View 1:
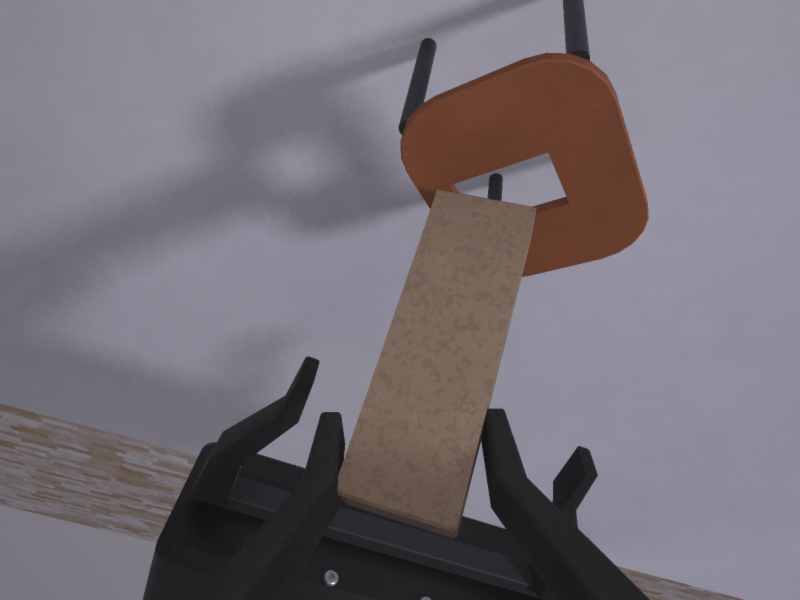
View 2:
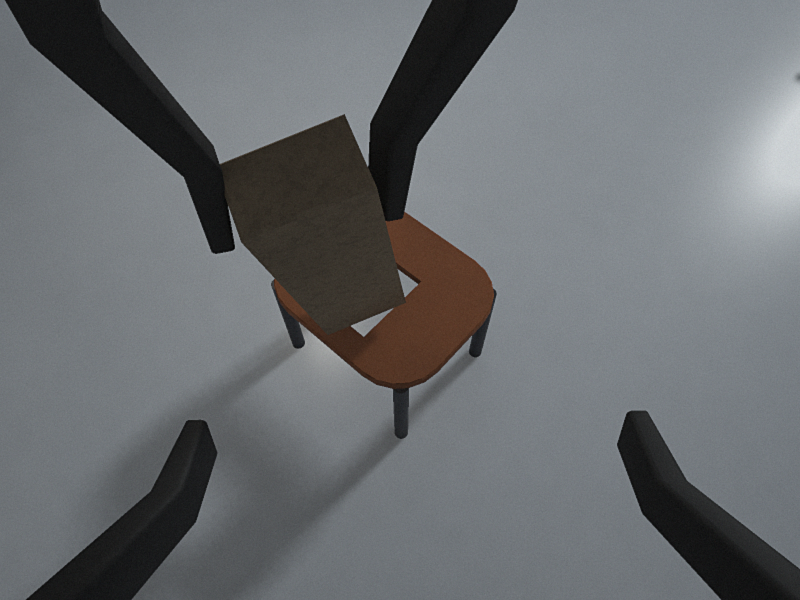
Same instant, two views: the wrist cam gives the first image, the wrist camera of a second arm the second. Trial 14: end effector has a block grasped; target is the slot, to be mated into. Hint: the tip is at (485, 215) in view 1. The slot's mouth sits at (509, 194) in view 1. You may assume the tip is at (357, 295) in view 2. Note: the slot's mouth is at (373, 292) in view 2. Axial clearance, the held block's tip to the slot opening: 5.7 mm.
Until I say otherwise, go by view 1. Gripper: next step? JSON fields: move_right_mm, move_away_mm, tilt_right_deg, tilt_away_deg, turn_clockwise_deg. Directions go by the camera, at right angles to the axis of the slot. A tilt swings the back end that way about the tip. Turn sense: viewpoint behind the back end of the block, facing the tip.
{"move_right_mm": 5.9, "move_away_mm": -2.7, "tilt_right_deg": 10, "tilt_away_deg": -12, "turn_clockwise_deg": -27}

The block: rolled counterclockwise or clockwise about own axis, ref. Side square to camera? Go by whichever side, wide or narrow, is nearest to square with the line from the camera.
Counterclockwise
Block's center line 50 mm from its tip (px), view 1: (434, 387)
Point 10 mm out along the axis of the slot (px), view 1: (507, 219)
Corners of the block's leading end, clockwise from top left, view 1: (440, 189), (534, 207), (528, 239), (442, 222)
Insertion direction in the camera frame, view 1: [0.15, -0.76, 0.63]
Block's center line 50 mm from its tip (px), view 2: (325, 236)
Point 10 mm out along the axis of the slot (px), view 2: (371, 275)
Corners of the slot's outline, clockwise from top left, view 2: (323, 303), (381, 251), (421, 281), (363, 336)
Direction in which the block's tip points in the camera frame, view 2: [0.07, 0.26, 0.96]
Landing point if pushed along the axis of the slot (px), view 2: (359, 305)
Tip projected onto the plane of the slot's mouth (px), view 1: (486, 201)

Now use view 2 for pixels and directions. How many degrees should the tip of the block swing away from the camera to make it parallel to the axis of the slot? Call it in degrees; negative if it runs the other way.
-15

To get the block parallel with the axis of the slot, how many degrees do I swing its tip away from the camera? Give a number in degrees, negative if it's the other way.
-15

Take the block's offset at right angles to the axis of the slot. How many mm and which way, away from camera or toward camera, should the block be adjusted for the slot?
4.2 mm away from the camera.

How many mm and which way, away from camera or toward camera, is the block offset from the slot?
4.2 mm toward the camera.

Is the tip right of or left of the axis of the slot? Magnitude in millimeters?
Left, 4.9 mm

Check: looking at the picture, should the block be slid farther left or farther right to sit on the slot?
Farther right
